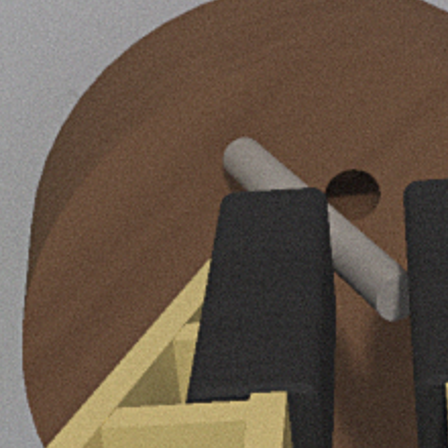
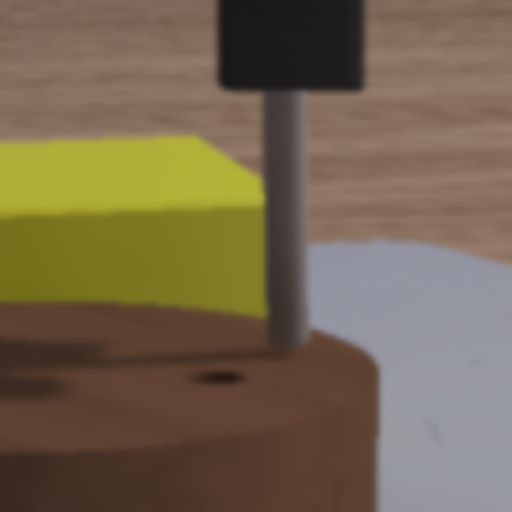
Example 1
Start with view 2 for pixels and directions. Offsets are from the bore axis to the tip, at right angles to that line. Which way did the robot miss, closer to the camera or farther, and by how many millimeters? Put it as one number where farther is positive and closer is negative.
+11 mm
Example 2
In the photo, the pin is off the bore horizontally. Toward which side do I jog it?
The left side
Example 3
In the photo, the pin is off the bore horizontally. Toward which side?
The right side
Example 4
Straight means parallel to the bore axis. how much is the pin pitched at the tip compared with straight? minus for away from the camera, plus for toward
-18°
